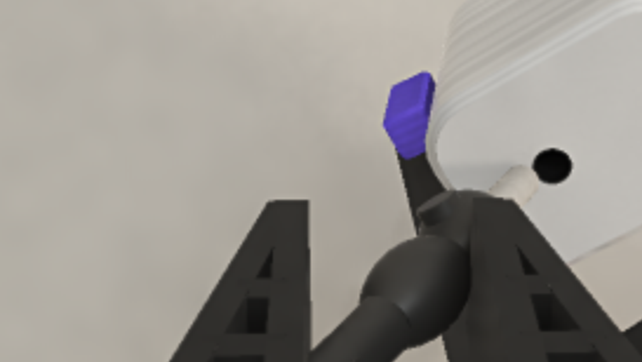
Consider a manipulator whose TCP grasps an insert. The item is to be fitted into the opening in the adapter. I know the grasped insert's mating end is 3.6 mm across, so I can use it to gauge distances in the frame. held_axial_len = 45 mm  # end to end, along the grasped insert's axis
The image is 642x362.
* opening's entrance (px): (552, 166)
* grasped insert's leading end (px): (523, 180)
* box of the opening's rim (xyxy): [533, 149, 571, 183]
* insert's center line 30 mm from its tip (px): (391, 317)
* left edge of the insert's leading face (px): (507, 177)
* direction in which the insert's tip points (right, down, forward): [0.48, -0.51, 0.72]
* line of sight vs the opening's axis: 27 deg
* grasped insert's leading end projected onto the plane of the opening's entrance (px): (523, 177)
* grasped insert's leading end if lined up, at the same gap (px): (552, 170)

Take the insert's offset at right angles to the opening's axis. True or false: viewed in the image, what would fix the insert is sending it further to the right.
True

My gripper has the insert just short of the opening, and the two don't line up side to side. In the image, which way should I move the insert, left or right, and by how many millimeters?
Right, 2.9 mm

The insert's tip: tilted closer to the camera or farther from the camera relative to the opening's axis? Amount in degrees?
farther, 1 deg

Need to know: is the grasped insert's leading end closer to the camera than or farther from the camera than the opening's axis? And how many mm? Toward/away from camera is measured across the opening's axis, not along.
farther, 1.3 mm

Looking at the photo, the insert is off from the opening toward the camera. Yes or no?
No

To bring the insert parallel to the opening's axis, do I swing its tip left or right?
left

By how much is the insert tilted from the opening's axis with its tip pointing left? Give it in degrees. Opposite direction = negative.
-21
